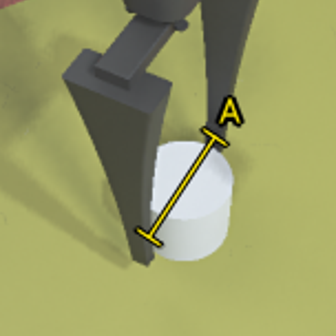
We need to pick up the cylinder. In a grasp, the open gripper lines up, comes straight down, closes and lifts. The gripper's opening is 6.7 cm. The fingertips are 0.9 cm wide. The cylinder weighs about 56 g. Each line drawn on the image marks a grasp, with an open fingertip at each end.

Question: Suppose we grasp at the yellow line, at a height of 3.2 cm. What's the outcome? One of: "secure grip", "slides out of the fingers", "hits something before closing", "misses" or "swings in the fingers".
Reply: secure grip
